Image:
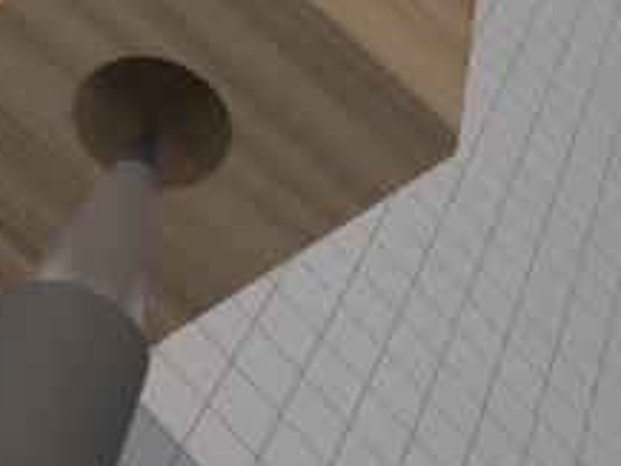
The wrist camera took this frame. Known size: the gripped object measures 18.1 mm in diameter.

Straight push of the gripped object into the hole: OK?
Yes. It's lined up and straight, so slide it straight in.
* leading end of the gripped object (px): (152, 130)
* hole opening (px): (149, 127)
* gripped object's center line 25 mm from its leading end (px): (102, 254)
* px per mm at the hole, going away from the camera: 6.2
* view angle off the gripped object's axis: 37.5°
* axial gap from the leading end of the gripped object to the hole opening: 1.7 mm
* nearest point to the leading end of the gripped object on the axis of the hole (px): (146, 134)
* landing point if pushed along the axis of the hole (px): (155, 123)
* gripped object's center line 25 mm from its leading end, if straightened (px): (102, 254)
